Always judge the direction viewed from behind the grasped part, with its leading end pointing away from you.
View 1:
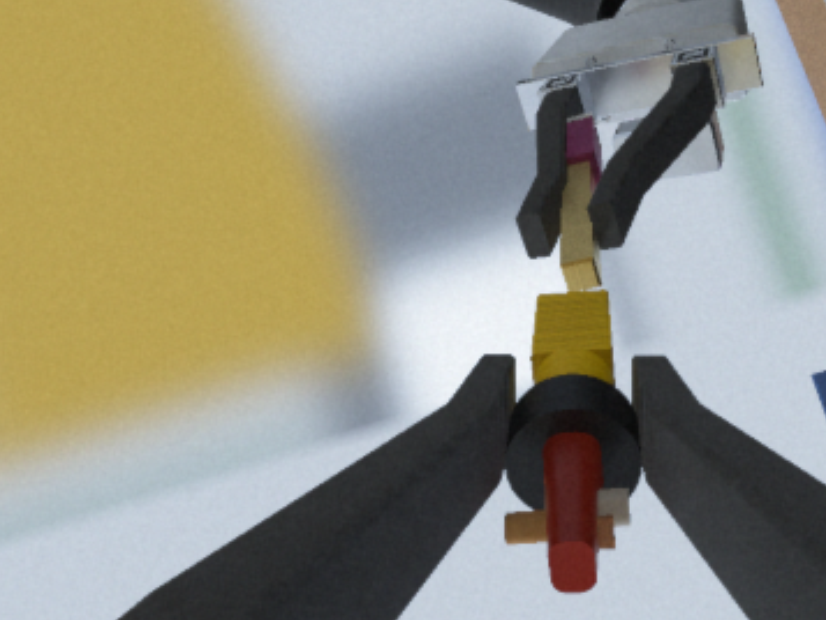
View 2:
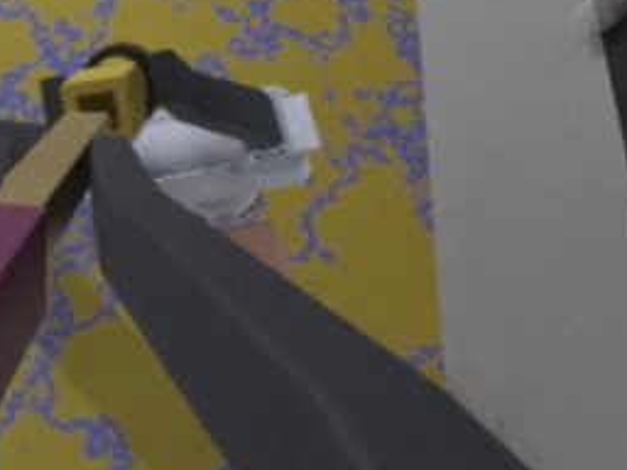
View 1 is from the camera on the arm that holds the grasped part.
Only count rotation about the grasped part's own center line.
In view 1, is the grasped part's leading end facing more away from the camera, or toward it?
Away
